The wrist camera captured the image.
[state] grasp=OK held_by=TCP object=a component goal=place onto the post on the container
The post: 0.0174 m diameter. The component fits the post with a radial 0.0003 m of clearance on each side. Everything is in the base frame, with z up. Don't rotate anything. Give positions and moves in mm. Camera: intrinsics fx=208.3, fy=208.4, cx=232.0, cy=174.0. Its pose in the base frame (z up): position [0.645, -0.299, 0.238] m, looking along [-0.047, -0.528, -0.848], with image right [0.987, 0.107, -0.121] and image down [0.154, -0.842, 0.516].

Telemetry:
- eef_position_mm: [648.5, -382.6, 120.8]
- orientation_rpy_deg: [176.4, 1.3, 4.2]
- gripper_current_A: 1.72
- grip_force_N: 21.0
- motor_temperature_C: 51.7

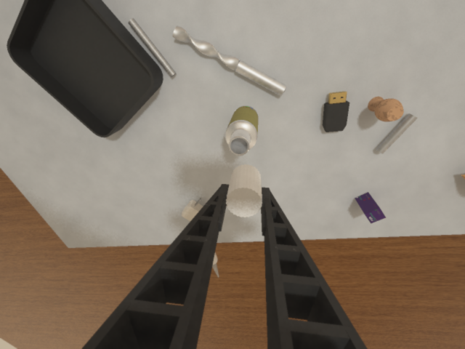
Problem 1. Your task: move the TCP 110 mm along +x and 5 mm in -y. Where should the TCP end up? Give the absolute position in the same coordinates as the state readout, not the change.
[758.5, -387.6, 120.8]
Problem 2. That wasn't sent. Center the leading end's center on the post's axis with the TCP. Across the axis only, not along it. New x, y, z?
[639.2, -371.8, 120.8]
